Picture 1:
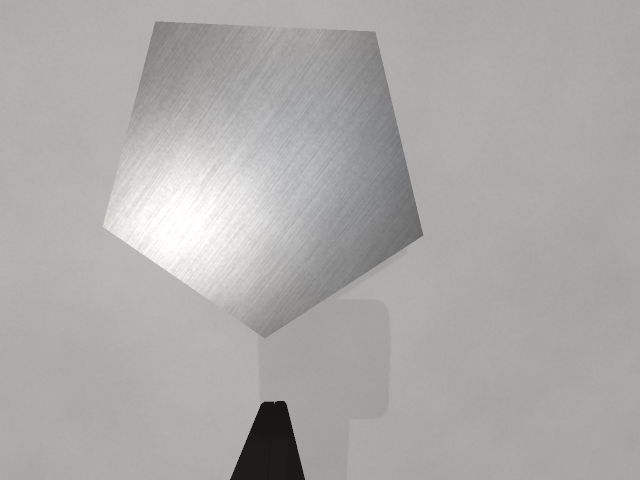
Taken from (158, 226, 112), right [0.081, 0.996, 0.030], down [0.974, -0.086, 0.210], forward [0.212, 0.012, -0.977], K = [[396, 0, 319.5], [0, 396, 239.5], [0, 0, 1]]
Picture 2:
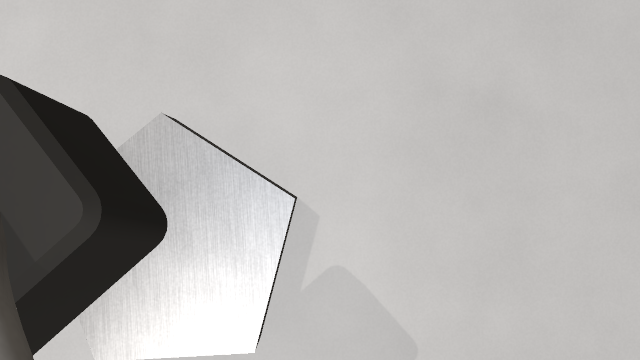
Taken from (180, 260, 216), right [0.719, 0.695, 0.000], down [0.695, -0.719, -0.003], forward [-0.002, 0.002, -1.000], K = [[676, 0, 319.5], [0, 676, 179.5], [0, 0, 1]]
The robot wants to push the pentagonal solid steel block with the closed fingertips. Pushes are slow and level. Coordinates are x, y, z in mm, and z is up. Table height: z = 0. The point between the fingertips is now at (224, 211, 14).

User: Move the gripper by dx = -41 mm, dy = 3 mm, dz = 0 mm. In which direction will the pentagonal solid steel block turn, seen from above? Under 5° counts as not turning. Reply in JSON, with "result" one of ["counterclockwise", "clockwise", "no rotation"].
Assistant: {"result": "no rotation"}

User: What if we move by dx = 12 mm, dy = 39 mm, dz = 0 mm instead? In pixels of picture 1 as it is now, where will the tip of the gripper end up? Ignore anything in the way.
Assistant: (415, 429)

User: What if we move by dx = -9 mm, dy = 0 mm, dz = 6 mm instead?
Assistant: (268, 391)

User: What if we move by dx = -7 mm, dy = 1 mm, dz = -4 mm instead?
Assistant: (275, 374)
